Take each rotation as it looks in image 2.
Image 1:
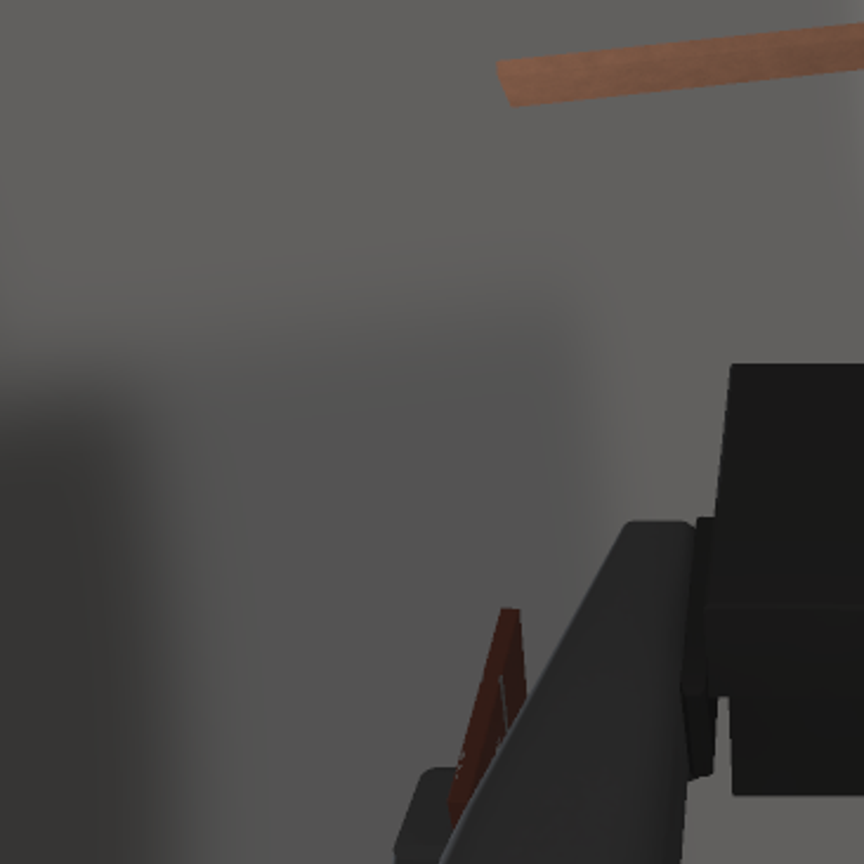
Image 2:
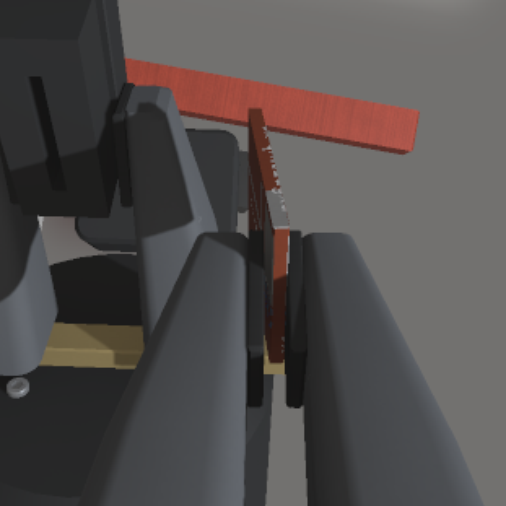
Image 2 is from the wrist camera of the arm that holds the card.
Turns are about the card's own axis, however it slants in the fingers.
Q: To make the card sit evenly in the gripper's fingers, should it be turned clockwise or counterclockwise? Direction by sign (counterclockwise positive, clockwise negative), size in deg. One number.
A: 0
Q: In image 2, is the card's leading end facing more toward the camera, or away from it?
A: Away
